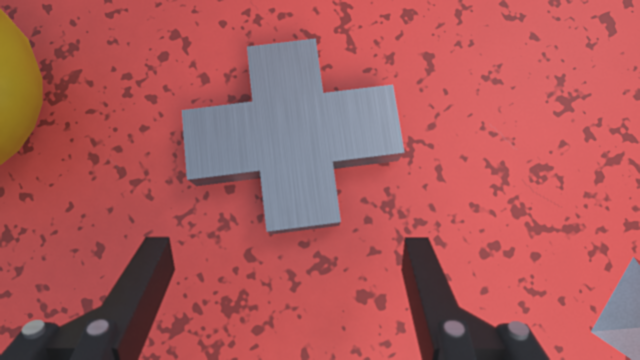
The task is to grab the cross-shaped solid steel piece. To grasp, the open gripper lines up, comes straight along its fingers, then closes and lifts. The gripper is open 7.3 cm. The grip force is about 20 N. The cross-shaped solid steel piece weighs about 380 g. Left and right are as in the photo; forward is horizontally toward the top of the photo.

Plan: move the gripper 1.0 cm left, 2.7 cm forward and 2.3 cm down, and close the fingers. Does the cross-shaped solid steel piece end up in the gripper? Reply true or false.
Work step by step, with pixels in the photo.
Open fingertips: (168, 183) and (362, 184)
Their height above the table: 1.1 cm
Way in: clear.
The fingers overlap it by 0.9 cm from their tips.
Width at the pads: 5.5 cm
Once gripped, the pads press on it about 10° from head-on.
Weight: about 380 g
Center of mass: (293, 136)
The pads can hold that.
Answer: true

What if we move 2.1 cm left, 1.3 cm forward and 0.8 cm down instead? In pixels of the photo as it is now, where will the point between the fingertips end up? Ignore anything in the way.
(227, 215)

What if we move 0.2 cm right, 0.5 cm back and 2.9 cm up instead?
(288, 268)

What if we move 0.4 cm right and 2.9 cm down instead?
(302, 257)
